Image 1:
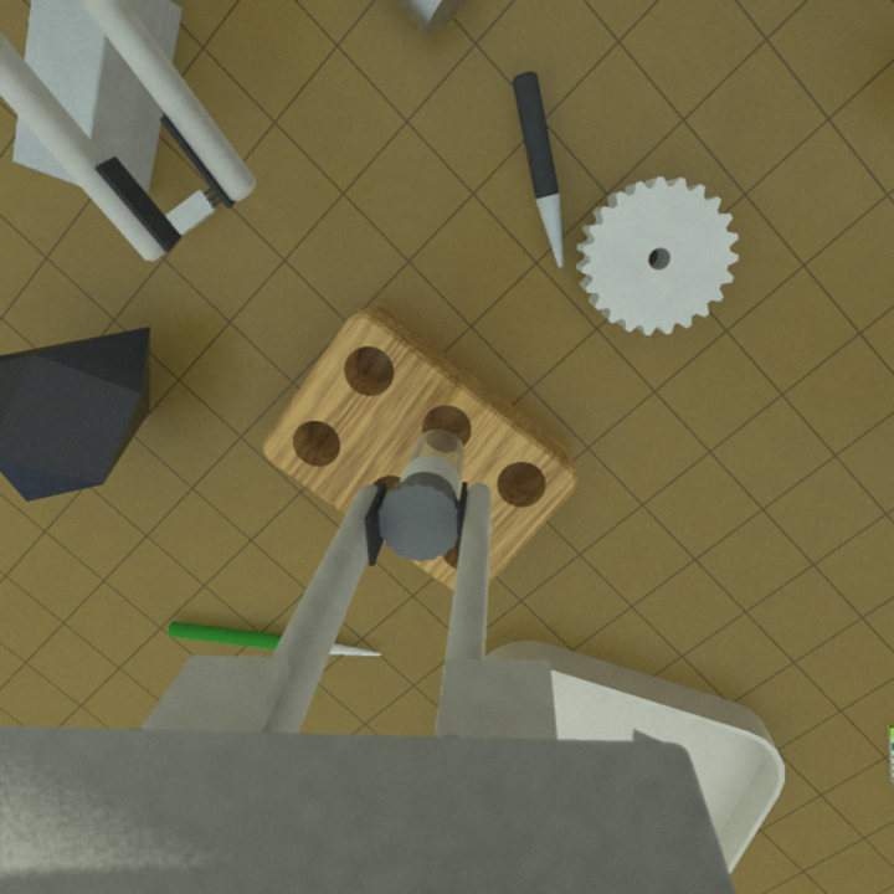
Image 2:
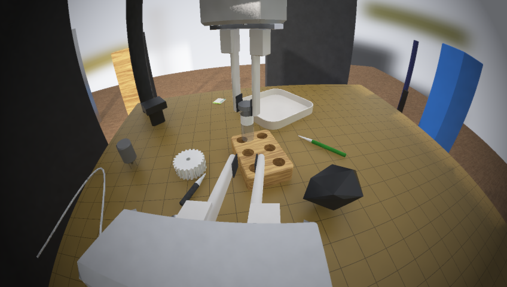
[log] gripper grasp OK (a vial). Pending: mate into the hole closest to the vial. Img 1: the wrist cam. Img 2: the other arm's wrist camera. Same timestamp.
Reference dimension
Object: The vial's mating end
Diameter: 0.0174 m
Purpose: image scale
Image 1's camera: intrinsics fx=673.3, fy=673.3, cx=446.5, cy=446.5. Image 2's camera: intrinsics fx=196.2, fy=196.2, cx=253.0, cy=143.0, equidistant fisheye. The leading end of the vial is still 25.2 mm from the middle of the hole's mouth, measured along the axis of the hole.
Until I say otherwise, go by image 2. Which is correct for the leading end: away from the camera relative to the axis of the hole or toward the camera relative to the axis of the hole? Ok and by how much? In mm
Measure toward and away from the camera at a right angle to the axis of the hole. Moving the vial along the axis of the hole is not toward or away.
0 mm
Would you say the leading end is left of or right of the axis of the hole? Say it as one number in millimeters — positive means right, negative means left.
+1
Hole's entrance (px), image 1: (446, 429)
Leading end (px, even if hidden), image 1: (439, 453)
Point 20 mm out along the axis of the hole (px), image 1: (441, 446)
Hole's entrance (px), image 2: (248, 152)
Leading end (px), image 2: (247, 138)
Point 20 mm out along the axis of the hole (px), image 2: (247, 141)
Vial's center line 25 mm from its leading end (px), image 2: (247, 123)
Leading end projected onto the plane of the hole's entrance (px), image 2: (248, 152)
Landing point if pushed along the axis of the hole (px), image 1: (445, 431)
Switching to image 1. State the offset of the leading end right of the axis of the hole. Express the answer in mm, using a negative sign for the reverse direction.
0
